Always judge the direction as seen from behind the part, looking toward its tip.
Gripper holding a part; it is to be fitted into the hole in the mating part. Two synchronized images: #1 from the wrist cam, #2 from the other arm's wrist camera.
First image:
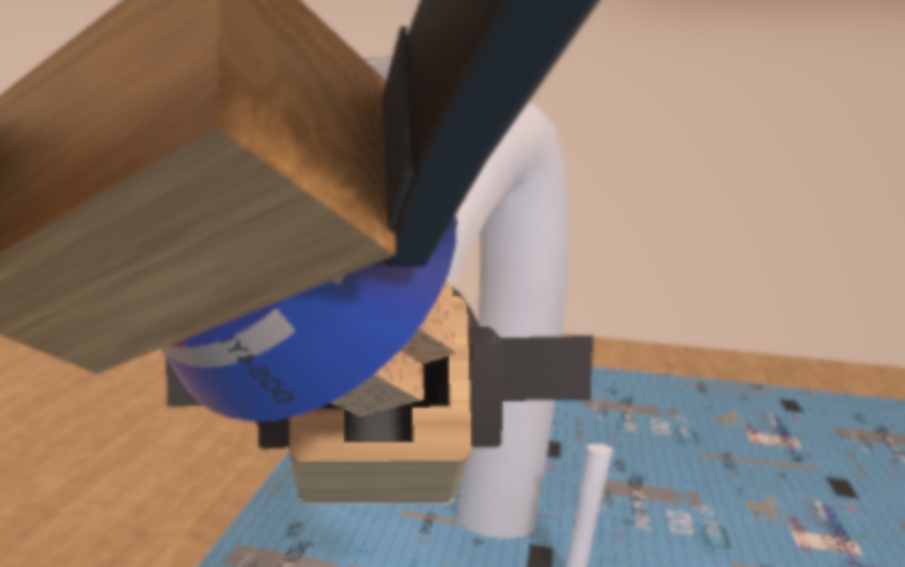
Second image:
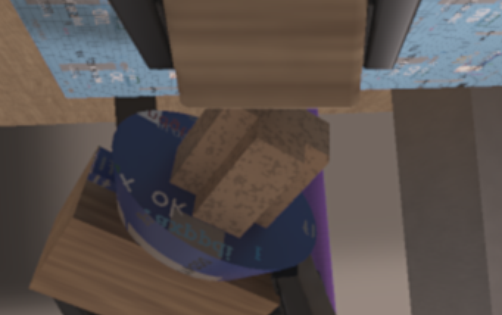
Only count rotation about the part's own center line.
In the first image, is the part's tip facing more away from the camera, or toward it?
away
